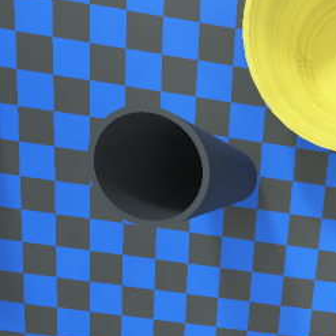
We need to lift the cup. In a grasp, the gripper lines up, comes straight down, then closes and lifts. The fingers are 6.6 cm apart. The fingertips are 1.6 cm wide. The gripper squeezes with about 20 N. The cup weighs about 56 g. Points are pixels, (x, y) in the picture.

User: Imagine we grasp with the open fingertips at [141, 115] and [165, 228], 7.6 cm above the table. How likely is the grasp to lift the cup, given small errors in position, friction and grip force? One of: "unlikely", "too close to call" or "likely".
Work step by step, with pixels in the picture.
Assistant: Way in: clear.
The fingers overlap it by 2.8 cm from their tips.
Width at the pads: 5.9 cm
Once gripped, the pads press on it about 10° from head-on.
Weight: about 56 g
Center of mass: [198, 172], 1.5 cm horizontally from the middle of where it's gripped
The pads can hold that.
Answer: likely
